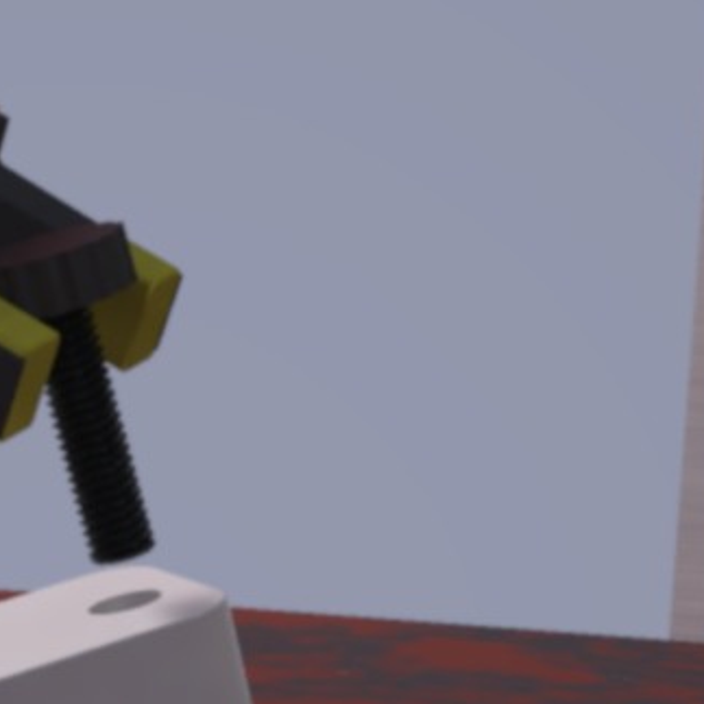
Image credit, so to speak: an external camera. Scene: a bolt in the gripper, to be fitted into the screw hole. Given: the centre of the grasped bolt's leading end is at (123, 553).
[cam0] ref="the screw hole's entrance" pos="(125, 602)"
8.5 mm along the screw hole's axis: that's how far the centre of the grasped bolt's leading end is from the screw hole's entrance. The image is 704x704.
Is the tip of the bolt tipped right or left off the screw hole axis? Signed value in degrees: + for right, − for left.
2

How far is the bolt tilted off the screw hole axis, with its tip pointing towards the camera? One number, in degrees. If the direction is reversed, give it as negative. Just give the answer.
-3
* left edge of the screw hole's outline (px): (87, 611)
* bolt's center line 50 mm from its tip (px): (45, 268)
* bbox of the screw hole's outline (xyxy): [87, 589, 163, 614]
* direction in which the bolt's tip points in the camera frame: [0.26, 0.92, 0.30]
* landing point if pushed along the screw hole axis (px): (135, 601)
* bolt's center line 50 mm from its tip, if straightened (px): (54, 264)
